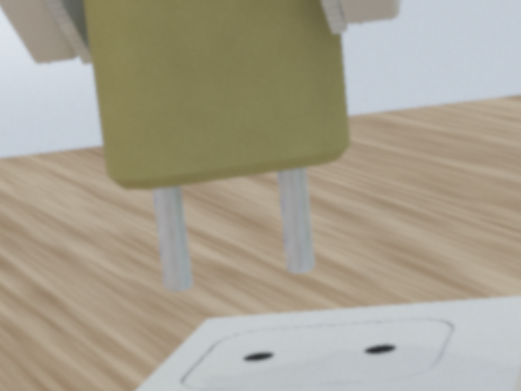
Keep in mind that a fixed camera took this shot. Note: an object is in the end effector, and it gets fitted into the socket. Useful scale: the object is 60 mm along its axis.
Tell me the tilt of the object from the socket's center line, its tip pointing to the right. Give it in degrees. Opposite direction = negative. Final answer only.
-1.9
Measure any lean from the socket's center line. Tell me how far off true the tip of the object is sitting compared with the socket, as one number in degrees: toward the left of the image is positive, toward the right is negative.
1.9°
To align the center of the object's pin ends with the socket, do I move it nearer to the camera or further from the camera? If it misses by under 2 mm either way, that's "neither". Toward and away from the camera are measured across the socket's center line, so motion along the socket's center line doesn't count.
nearer
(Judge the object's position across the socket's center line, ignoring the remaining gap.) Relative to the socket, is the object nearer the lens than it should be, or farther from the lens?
Farther
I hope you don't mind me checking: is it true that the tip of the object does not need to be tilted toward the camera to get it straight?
Yes
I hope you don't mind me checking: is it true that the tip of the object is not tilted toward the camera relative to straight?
No
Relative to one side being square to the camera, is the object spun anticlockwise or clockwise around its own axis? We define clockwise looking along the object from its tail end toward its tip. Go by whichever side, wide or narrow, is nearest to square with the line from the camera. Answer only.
anticlockwise
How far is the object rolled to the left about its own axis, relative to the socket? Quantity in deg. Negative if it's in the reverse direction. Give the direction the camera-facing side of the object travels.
-26.5
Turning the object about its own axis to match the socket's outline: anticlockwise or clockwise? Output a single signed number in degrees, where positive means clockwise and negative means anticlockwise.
26.5
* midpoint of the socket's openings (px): [318, 353]
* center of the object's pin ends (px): [240, 279]
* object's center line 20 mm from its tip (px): [226, 146]
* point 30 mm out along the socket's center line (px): [293, 156]
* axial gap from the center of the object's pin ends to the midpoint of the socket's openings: 12.4 mm
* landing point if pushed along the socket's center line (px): [251, 357]
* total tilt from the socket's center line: 2.6 degrees
